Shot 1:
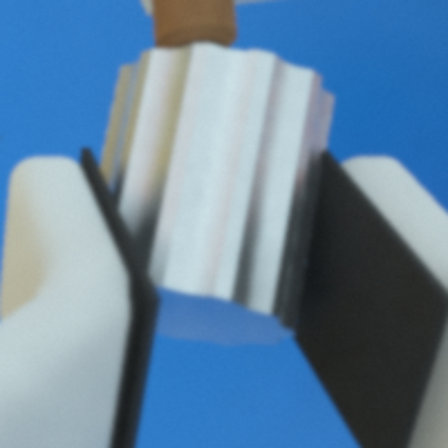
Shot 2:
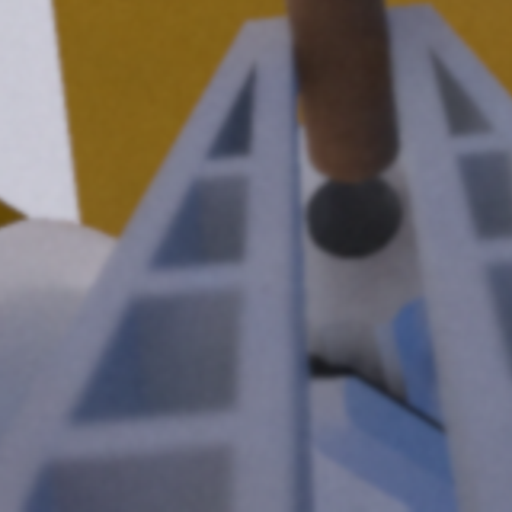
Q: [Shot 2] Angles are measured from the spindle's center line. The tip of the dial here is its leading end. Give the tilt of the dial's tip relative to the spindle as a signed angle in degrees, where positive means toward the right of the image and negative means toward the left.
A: -2.8°

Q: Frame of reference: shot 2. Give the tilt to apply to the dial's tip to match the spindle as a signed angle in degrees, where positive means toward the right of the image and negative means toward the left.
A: +2.8°

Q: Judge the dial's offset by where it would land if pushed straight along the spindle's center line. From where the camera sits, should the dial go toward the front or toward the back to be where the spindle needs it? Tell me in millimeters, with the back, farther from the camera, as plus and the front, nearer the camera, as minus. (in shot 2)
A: +2 mm

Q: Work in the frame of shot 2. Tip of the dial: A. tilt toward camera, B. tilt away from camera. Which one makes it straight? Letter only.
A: B

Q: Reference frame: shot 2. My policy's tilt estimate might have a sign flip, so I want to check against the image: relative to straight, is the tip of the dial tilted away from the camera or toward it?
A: The tip is tilted toward the camera.

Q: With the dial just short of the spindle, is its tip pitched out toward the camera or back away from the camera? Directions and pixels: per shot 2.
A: Out toward the camera

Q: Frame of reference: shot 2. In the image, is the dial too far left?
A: Yes
